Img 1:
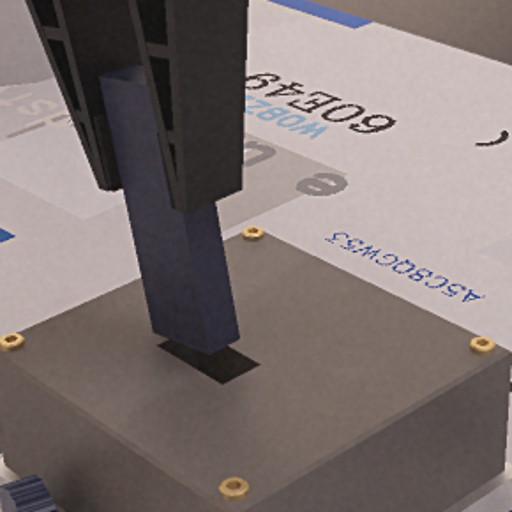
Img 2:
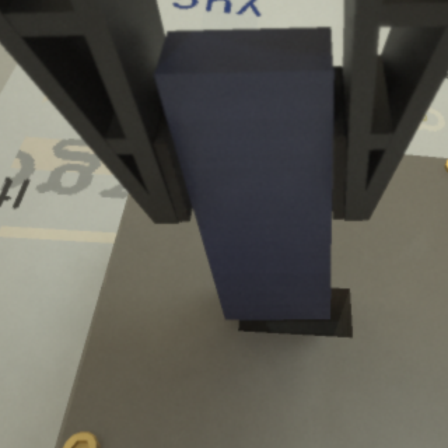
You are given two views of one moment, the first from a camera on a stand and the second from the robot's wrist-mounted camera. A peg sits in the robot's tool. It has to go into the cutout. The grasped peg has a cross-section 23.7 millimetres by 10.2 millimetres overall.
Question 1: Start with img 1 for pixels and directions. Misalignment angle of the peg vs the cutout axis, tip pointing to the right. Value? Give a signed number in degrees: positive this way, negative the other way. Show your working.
Tip at (196, 335)
50 mm back along its center line: (159, 151)
If it were straight, that would be at (181, 157)
The difference has a component of 20.9 px to the left
At about 4.18 px/mm, that's 20.9 / 4.18 = 5.0 mm
Its top leans asin(5.0 / 50) = 6° that way, so its tip points to the right
So: 6
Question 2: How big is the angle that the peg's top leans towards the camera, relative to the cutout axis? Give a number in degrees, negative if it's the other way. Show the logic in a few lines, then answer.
If it were straight, the peg would be seen about 59° from end-on
It's seen about 65° from end-on
Its top leans 65 - 59 = 6° further from the camera, so its tip points nearer to the camera
So: -6
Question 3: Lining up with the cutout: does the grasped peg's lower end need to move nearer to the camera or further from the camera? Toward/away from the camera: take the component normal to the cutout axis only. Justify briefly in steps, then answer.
Img 1: tip at (196, 335), cutout at (208, 355)
Img 2: tip at (278, 299), cutout at (296, 309)
Let g be the gap along the axis, d the offset away from img 1's camera, and s the offset to the right in img 1
s ≈ -2.7 mm
In img 1 it looks 5.2 mm out along the axis: 0.85 g + 0.53 d = 5.2
In img 2 it looks -4.6 mm across the axis (right is positive): -0.89 d + 0.45 s = -4.6
Solving: g = 3.7 mm, d = 3.8 mm
So: nearer
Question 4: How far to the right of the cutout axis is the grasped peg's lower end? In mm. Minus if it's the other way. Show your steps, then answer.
Tip at (196, 335), cutout at (208, 355)
Gap along the axis ≈ 3.8 mm
Pushed straight in, it lands at (197, 348)
Its miss has a component of 10.5 px to the left
Scale that way ≈ 3.88 px/mm
Offset = 10.5 / 3.88 = 2.7 mm
So: -2.7
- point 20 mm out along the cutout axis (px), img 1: (202, 287)
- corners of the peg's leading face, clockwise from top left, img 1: (153, 332), (183, 317), (240, 339), (209, 354)
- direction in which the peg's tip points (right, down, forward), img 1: [0.13, 0.87, 0.47]
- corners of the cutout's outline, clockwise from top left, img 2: (242, 281), (350, 288), (353, 337), (238, 331)
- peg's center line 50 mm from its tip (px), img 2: (258, 145)
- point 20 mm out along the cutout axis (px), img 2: (307, 261)
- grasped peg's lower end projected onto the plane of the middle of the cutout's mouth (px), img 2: (277, 307)
